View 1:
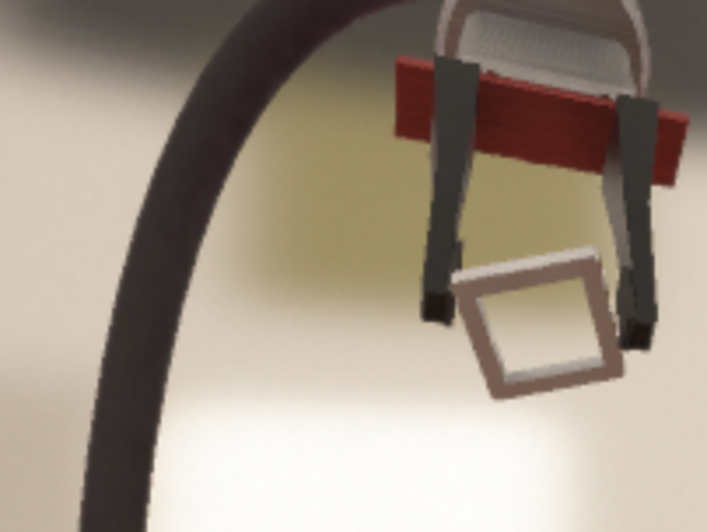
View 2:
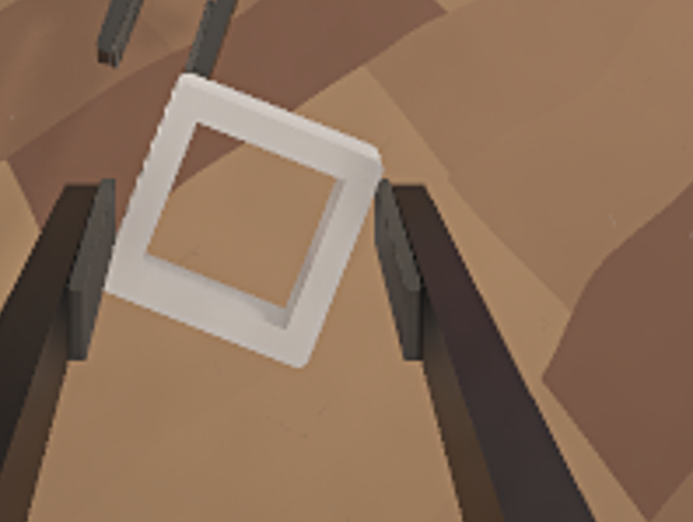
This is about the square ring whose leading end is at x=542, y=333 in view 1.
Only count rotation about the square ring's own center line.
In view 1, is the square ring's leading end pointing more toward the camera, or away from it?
toward

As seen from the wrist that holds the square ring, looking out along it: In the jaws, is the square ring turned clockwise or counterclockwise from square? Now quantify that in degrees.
clockwise, 22°

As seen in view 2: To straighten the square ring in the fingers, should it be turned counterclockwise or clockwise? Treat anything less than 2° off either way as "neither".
counterclockwise

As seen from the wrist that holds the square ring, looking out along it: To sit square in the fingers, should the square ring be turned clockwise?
no

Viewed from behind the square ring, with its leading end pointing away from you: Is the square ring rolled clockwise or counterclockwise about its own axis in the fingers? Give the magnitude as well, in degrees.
clockwise, 22°
